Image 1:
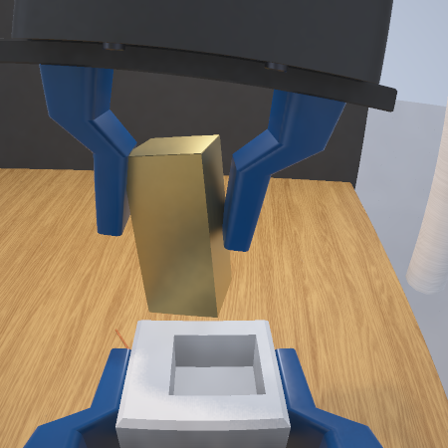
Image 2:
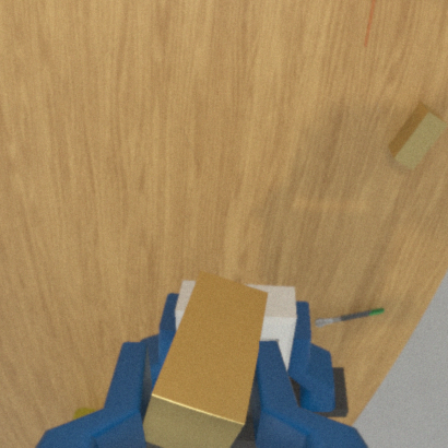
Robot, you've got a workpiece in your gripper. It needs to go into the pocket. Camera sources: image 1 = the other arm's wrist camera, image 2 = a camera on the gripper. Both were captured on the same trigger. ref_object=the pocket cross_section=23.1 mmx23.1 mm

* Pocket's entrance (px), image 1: [216, 363]
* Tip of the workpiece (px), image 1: [192, 295]
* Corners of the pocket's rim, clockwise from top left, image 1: [174, 335], [256, 334], [265, 394], [168, 395]
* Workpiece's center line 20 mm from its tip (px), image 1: [184, 237]
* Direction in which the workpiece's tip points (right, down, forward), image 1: [0.10, 0.93, 0.36]
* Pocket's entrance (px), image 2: [242, 359]
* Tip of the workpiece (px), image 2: [224, 306]
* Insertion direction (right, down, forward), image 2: [0.12, -0.44, 0.89]
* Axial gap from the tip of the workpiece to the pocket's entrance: 2.9 mm
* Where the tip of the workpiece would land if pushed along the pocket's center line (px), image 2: [225, 300]
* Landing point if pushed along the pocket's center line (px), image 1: [192, 303]

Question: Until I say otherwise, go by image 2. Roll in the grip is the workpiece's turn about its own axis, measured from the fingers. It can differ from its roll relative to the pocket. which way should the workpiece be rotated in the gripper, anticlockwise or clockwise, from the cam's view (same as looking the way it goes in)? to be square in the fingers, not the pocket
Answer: anticlockwise

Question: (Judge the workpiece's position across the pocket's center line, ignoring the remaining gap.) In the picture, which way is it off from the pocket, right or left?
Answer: left

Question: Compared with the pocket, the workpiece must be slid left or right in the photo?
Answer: Right

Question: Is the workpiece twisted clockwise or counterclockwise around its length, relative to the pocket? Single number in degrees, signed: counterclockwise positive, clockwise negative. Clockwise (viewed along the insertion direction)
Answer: -14

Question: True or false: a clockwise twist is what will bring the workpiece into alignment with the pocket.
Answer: False

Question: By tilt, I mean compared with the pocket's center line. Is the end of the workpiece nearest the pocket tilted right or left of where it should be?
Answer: right

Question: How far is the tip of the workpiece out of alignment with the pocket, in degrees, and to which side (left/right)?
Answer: 6 degrees, right

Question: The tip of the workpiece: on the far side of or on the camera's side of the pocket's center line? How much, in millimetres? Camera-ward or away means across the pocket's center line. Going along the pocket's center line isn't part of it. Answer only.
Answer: Camera's side, 27.1 mm

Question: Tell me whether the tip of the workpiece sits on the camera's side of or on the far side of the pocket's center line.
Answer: Camera's side

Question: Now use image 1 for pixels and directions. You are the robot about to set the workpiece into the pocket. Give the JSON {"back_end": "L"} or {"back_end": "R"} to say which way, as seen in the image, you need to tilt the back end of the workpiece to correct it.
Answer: {"back_end": "R"}
